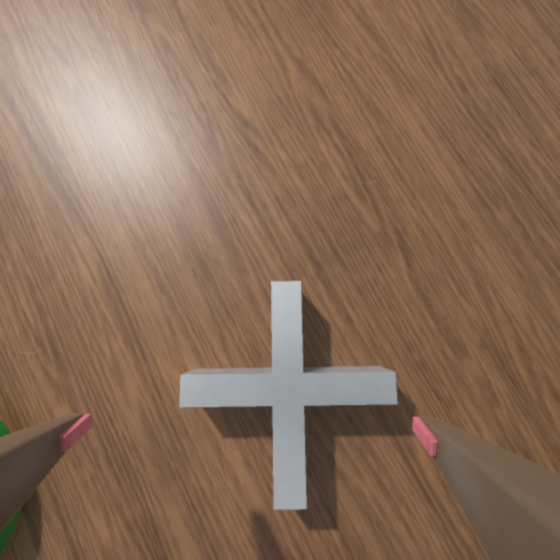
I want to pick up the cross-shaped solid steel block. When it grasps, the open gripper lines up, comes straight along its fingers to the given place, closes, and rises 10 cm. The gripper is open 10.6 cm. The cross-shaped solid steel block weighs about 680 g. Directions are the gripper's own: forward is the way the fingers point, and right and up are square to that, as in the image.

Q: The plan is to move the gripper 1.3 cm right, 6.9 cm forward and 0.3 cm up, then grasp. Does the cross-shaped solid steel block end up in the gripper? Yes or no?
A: Yes

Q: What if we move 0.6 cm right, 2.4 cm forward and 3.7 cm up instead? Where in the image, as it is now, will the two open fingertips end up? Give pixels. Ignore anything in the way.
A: (136, 298) and (406, 300)

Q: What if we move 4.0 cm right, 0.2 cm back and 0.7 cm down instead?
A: (212, 442) and (536, 446)

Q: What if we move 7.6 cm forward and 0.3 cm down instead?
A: (170, 354) and (359, 355)

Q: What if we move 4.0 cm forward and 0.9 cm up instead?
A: (142, 354) and (377, 356)

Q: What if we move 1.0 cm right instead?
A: (123, 420) and (443, 423)

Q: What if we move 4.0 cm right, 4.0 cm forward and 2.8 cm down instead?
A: (232, 431) and (463, 434)

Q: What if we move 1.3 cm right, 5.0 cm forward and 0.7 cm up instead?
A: (178, 352) and (399, 354)
